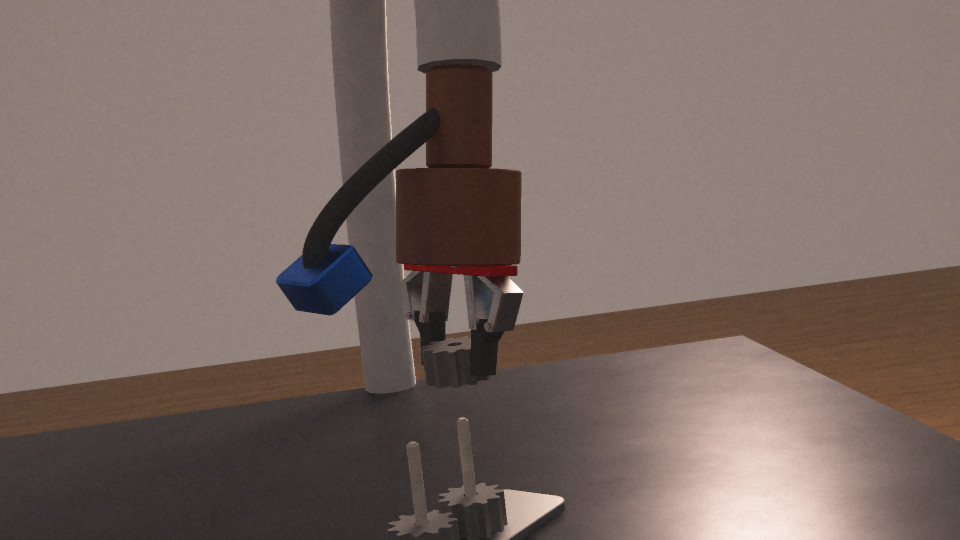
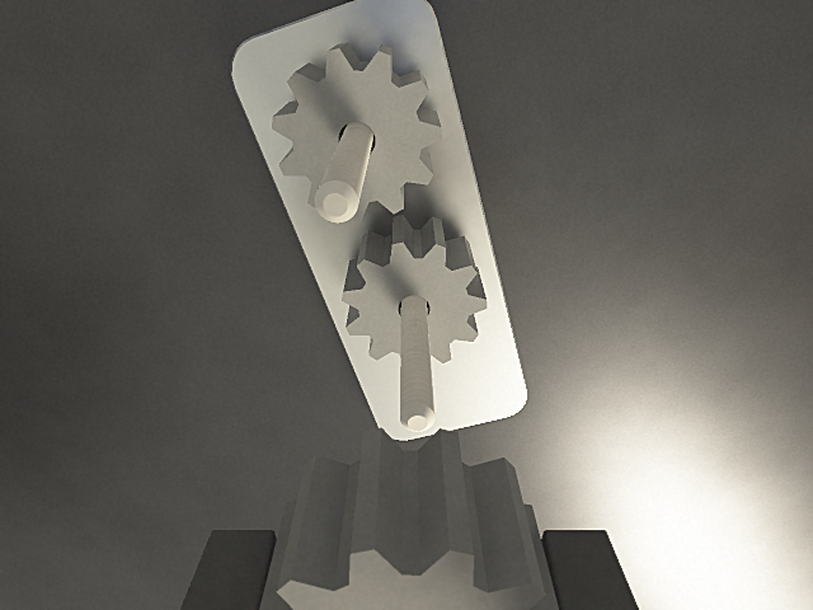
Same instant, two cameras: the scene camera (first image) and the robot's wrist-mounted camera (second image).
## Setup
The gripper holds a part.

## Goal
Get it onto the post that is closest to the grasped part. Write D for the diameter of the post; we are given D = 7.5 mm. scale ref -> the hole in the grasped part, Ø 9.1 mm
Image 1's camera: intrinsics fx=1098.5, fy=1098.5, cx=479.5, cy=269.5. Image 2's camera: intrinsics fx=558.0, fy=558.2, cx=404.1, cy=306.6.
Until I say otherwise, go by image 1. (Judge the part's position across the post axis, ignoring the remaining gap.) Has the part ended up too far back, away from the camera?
No
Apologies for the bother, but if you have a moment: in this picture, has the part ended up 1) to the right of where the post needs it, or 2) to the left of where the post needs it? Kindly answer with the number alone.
1
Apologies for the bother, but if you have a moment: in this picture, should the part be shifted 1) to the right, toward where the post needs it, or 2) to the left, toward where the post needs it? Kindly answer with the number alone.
2
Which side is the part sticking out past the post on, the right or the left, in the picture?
right
